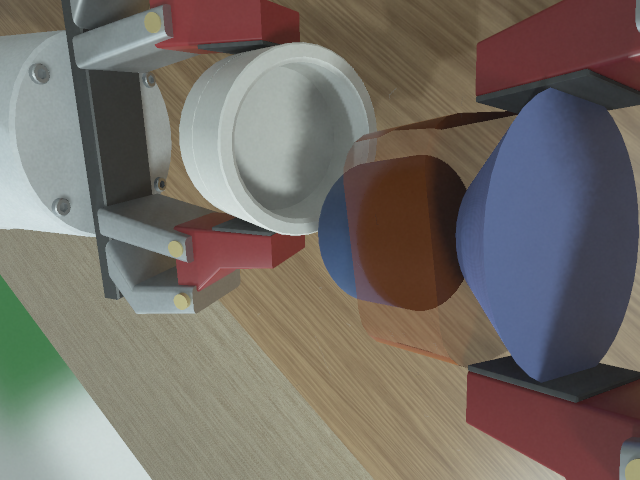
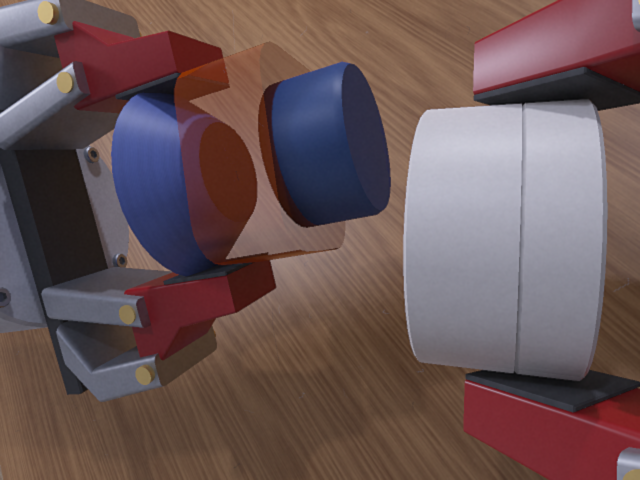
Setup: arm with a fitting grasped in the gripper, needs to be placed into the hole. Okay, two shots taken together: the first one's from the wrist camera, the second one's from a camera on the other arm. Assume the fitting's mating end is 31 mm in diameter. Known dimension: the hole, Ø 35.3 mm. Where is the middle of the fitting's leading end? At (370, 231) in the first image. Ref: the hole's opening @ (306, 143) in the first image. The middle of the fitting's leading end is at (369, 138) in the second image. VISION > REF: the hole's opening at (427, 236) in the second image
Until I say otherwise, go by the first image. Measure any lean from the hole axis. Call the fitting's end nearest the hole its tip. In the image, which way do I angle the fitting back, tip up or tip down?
Tip up

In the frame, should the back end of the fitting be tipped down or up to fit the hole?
down

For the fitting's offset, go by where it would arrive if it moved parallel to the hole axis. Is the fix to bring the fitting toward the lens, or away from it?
Toward the lens, 13.0 mm.

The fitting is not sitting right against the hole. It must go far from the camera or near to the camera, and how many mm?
Near to the camera, by 13.0 mm.

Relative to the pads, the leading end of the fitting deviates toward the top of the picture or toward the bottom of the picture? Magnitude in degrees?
0°

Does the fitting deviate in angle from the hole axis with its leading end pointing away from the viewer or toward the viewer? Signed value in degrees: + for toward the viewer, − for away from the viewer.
-1
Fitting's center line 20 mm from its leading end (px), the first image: (440, 233)
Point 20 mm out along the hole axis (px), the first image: (363, 149)
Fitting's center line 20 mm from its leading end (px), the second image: (281, 160)
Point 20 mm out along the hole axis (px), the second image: (321, 233)
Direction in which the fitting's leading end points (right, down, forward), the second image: [0.91, -0.16, -0.38]
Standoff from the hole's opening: 13.4 mm
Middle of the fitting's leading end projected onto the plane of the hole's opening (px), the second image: (437, 134)
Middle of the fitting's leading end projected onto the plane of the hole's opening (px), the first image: (335, 221)
